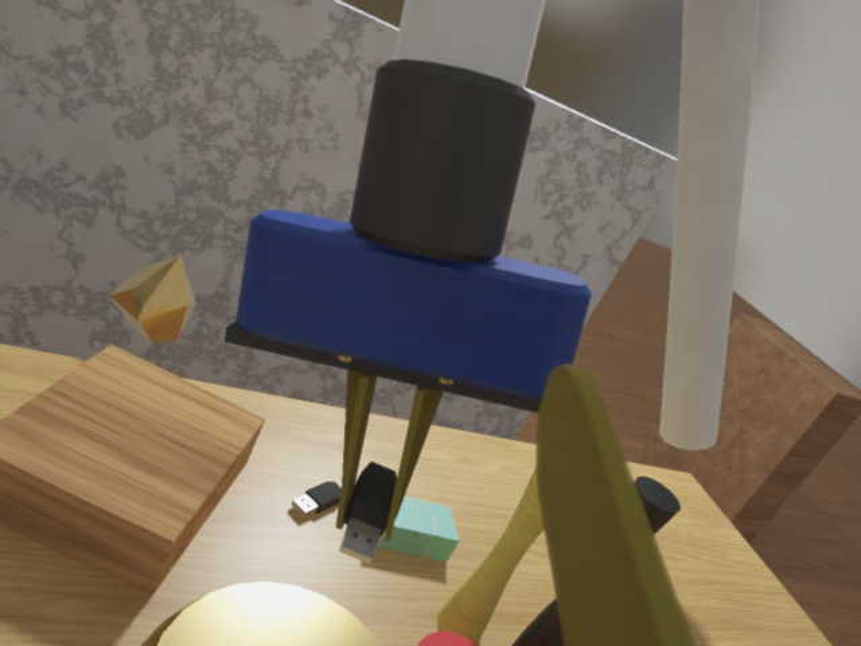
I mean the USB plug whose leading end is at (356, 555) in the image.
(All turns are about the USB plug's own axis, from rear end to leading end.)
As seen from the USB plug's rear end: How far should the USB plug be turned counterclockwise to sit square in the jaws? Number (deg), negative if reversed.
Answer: -15

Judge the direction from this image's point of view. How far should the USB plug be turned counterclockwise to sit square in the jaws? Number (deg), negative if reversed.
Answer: +15

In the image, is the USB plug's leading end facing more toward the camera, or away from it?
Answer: toward
